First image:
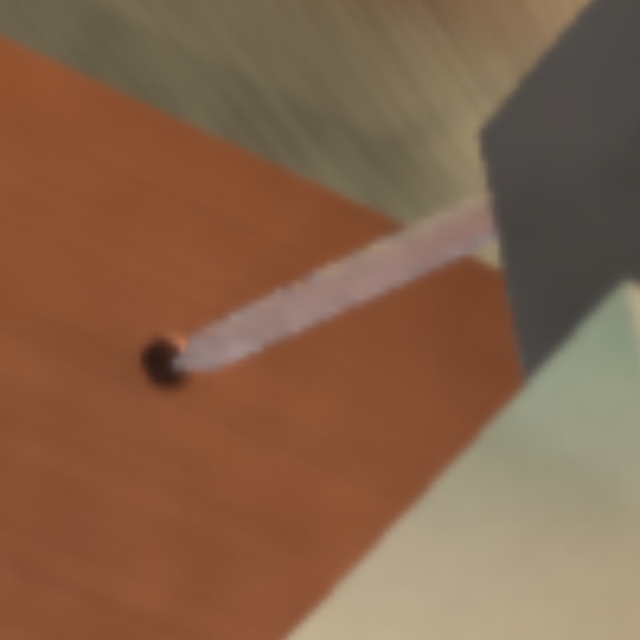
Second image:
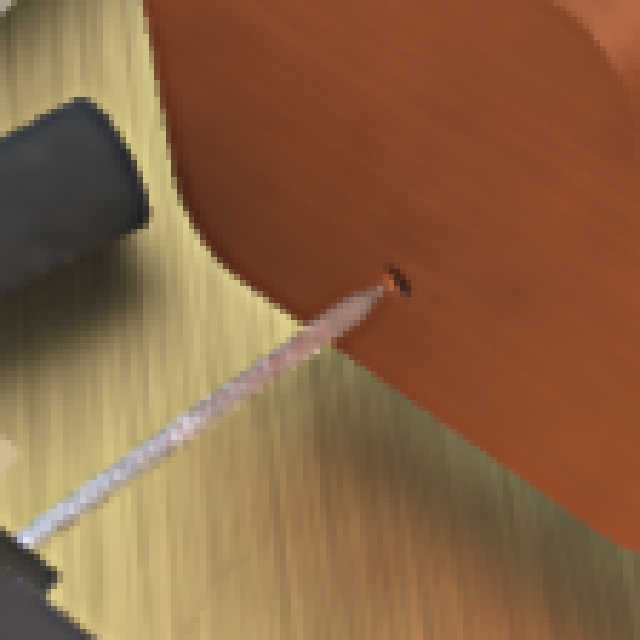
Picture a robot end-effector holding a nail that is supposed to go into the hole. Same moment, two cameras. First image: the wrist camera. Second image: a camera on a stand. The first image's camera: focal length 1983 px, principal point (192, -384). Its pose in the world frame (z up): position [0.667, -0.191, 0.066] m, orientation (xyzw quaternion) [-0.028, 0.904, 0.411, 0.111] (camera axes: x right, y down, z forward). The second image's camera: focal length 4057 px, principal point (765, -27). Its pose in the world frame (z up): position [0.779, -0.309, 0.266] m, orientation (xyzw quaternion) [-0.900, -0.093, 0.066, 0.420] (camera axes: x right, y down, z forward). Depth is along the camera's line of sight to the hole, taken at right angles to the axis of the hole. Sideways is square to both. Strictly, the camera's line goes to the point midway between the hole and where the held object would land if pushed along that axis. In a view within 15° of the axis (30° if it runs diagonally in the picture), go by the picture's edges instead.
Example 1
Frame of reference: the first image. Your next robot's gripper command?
It's lined up and straight, so guide it straight in.
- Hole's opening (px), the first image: (167, 362)
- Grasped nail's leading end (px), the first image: (176, 364)
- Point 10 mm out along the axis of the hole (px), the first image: (248, 323)
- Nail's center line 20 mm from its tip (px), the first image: (351, 281)
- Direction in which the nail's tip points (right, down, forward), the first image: [-0.46, 0.50, 0.74]
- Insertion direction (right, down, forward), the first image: [-0.46, 0.50, 0.74]
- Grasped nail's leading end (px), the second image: (384, 286)
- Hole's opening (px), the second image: (396, 282)
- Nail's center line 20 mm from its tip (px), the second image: (207, 413)
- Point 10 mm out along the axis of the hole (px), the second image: (310, 344)
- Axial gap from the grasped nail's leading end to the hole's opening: 1 mm
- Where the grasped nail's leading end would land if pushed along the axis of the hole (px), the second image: (396, 278)
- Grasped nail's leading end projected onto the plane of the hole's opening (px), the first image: (165, 369)
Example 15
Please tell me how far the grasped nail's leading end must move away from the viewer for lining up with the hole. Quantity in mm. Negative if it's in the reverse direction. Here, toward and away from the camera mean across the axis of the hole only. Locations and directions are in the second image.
0
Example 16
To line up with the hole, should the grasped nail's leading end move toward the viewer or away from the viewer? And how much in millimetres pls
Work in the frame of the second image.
0 mm
